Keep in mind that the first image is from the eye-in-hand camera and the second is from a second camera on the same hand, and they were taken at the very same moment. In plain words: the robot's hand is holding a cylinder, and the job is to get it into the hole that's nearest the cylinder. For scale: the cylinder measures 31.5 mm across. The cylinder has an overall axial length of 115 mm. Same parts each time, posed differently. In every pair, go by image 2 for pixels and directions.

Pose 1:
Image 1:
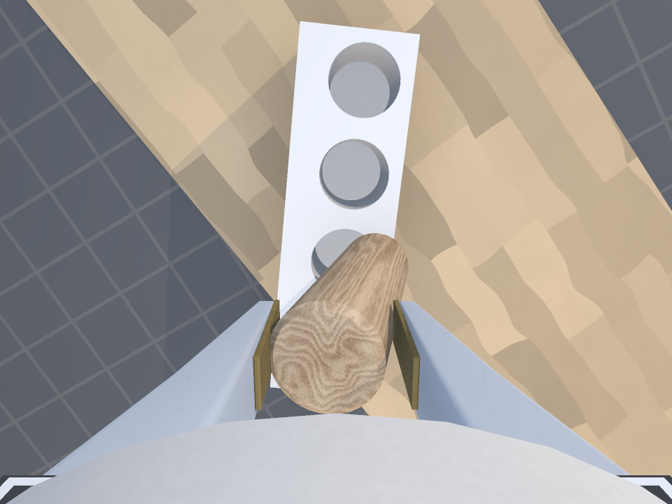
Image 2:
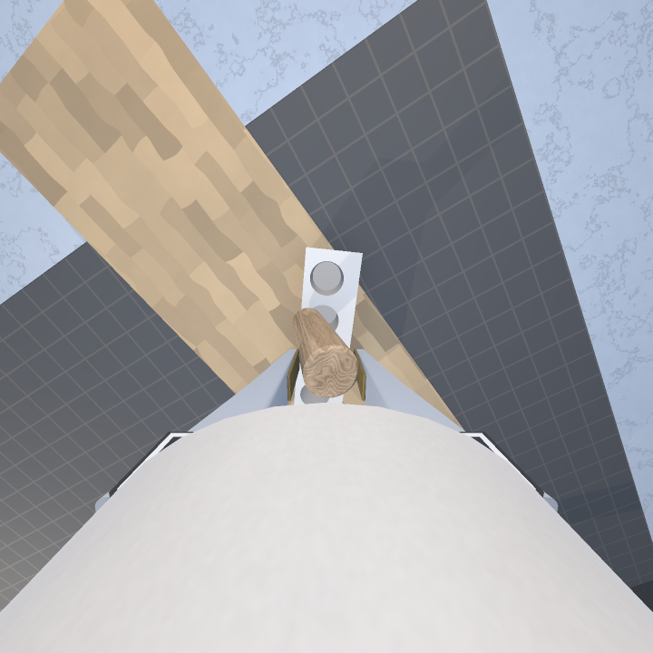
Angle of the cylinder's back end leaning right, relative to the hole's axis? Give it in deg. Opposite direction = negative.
11

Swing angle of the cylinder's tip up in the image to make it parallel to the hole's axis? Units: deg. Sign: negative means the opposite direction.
0

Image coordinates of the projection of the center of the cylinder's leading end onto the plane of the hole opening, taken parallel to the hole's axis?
[308, 321]

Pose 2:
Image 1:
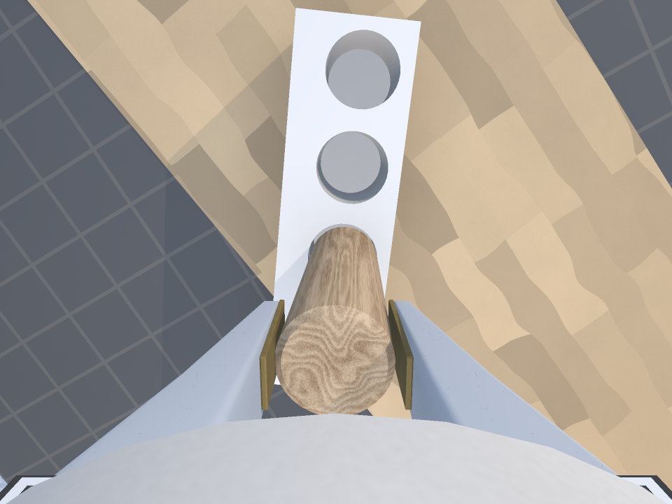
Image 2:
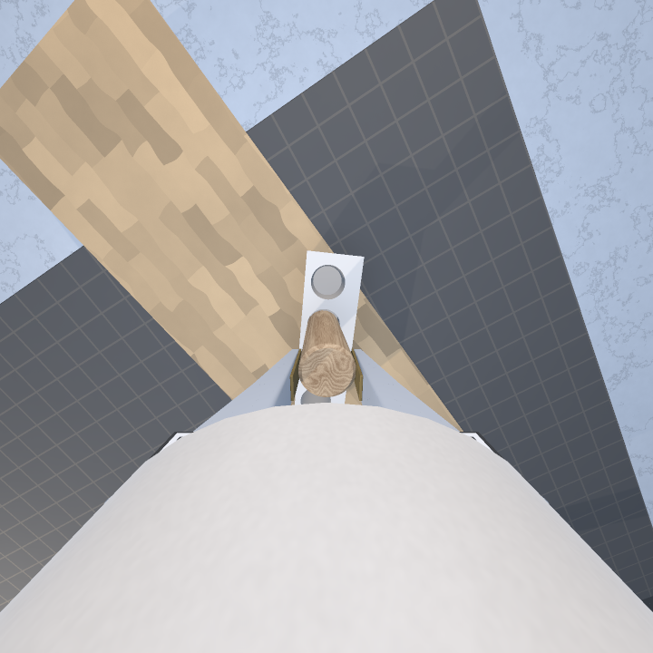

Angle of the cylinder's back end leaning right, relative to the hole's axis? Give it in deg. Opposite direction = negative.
1

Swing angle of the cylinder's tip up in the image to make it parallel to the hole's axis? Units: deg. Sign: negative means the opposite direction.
0

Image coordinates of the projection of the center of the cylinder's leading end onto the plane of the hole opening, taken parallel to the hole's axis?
[322, 325]

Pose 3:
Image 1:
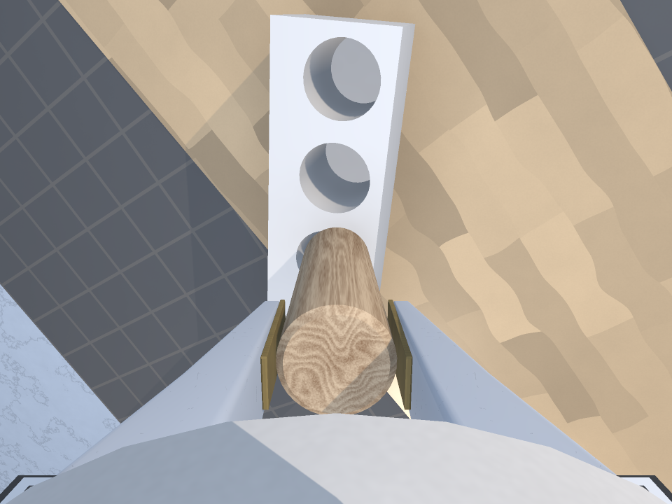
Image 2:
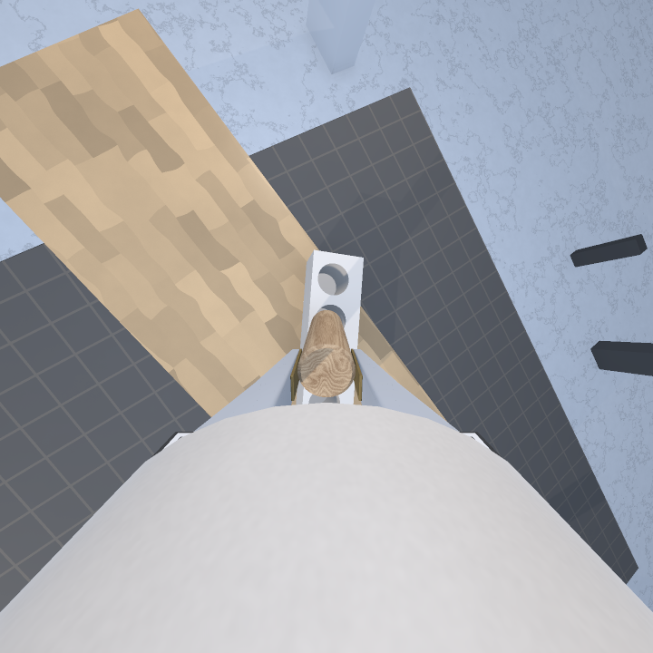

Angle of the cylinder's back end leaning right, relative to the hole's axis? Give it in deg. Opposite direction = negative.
-13

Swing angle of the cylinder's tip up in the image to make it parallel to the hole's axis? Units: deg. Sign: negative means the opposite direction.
-13

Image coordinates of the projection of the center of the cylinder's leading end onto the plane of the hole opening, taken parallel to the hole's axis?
[325, 325]
